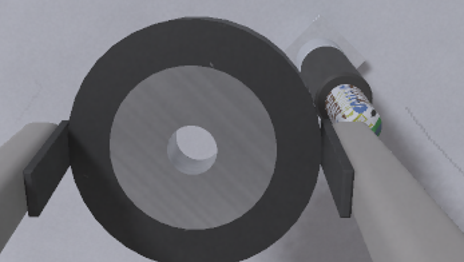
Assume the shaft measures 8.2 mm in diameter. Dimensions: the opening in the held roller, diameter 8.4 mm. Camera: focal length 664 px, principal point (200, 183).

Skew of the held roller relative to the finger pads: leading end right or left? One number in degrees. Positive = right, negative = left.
4

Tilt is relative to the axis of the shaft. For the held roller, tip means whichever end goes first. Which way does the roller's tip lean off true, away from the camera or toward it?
Away

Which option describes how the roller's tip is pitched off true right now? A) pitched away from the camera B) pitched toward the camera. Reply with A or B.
A

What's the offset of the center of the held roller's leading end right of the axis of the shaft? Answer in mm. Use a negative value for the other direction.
-28.7

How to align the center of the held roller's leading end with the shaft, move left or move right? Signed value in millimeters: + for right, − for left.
28.7

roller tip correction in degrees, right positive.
-3

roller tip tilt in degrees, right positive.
3
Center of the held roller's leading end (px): (199, 137)
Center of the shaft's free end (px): (361, 129)
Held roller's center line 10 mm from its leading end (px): (192, 150)
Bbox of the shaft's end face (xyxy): [347, 116, 375, 142]
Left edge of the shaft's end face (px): (347, 133)
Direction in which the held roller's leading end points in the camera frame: [0.11, -0.28, 0.95]
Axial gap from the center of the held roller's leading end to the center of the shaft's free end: 2.9 mm
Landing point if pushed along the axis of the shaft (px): (199, 132)
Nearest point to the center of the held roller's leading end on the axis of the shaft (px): (364, 134)
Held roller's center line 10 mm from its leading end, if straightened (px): (196, 156)
